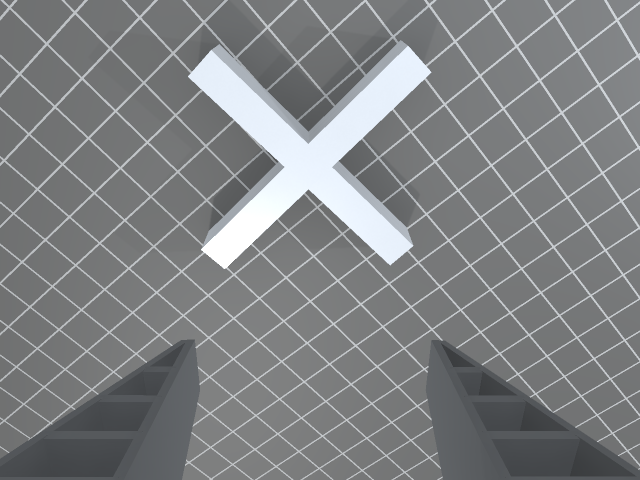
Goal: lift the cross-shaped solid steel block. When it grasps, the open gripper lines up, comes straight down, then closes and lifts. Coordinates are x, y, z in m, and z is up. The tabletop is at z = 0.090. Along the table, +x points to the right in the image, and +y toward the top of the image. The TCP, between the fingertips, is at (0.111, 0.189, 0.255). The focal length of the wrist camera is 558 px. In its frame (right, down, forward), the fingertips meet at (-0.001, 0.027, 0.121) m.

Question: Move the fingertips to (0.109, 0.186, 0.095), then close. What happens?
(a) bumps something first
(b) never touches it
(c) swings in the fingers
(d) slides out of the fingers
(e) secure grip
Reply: e

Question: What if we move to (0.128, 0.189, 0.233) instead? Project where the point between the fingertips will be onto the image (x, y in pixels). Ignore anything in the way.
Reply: (380, 309)

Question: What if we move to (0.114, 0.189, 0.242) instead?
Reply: (323, 329)
